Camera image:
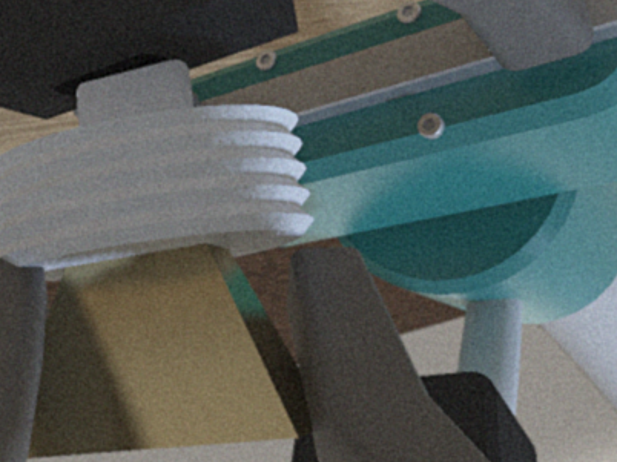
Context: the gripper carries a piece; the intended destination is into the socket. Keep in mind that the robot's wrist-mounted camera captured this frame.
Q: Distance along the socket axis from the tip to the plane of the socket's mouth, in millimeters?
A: 1.8 mm
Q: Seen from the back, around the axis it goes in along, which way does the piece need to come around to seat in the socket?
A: Counterclockwise
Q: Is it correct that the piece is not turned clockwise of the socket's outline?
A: No
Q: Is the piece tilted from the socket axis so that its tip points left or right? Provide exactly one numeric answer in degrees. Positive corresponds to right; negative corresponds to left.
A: 0.0
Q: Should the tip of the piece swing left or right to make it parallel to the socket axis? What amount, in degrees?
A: 0.0 degrees
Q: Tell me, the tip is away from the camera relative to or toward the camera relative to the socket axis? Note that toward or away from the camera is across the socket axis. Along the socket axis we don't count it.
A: toward
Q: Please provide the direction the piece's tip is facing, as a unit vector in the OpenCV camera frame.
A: [-0.10, -0.93, 0.36]
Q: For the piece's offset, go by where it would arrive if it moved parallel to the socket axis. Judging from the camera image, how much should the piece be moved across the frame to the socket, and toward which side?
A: 3.0 mm toward the left
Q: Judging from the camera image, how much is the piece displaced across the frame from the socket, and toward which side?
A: 3.0 mm toward the right
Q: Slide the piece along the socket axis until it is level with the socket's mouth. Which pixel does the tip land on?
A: (130, 63)
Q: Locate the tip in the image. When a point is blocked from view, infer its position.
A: (131, 75)
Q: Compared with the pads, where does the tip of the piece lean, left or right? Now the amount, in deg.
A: left, 4.0 degrees
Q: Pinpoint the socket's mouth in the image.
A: (108, 75)
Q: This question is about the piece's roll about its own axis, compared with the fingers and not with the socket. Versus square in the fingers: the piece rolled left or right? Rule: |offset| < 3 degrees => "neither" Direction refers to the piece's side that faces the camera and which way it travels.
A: left
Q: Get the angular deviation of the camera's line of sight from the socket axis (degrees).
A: 69.1 degrees
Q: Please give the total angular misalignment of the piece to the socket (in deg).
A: 0.0 degrees
